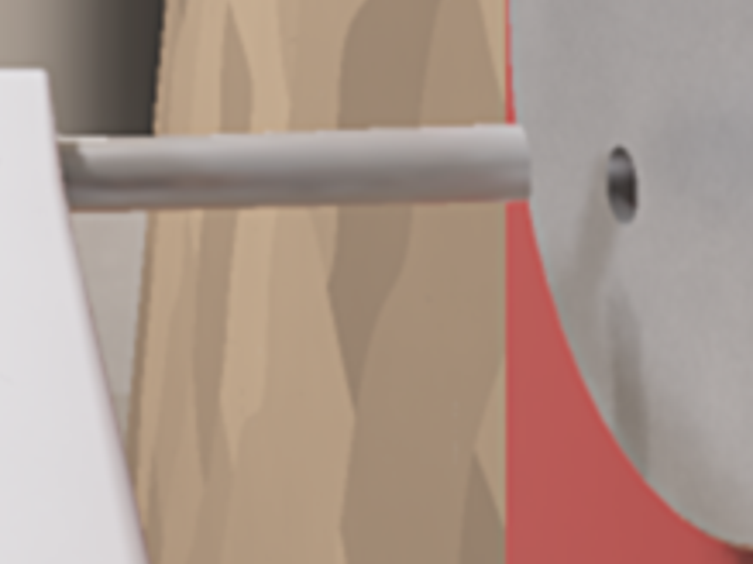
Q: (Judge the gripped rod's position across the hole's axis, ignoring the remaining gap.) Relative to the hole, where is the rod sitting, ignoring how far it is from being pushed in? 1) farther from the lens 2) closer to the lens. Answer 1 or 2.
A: 1
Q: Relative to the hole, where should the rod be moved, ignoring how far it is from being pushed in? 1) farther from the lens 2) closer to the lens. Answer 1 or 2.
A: 2
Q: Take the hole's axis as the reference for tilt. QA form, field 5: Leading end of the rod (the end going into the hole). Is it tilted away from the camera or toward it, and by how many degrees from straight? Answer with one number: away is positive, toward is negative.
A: -7°
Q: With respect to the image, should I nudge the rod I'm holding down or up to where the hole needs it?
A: down
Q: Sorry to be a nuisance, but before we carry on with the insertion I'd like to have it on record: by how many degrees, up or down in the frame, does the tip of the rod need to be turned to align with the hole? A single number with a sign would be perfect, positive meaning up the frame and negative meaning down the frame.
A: -3°
